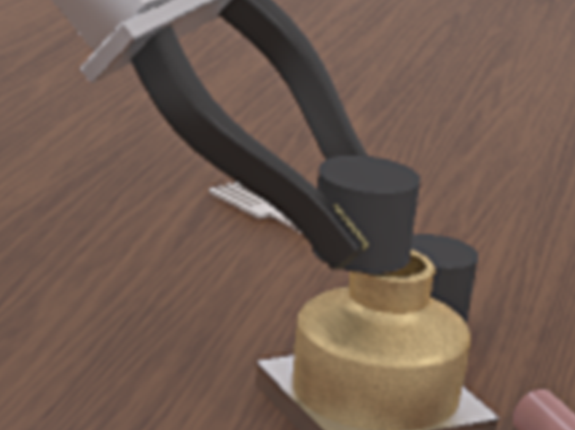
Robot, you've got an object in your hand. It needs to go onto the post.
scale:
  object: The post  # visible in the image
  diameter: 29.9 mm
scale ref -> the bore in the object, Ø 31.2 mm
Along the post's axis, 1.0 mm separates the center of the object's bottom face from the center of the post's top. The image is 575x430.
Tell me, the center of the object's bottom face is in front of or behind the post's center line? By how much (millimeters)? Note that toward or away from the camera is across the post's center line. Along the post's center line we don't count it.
Unclear from this view: somewhere between 3 mm in front and 8 mm behind. I'd look again from closer, or from another side.
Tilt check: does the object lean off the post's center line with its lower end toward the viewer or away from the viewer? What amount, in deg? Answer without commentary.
0 degrees
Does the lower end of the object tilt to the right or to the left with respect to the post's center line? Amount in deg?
0 degrees
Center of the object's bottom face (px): [360, 253]
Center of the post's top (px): [393, 262]
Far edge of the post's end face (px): [394, 246]
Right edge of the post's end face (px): [432, 267]
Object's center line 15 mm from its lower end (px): [365, 213]
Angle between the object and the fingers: 49 degrees
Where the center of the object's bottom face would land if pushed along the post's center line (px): [360, 255]
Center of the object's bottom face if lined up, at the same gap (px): [393, 259]
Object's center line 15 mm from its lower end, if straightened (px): [365, 213]
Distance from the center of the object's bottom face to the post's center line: 12 mm
